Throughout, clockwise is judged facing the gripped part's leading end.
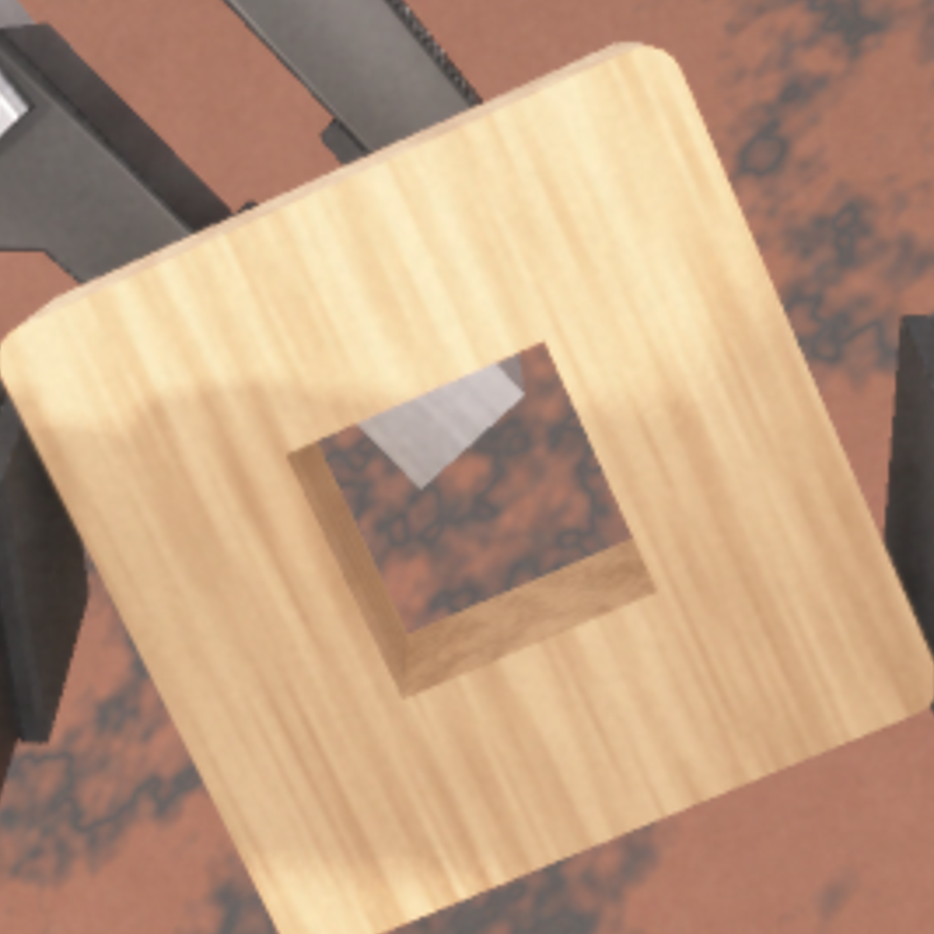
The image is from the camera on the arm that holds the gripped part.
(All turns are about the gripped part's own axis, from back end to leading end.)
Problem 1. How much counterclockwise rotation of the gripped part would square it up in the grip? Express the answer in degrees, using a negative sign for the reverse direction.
22

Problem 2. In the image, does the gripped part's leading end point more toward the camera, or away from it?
Away
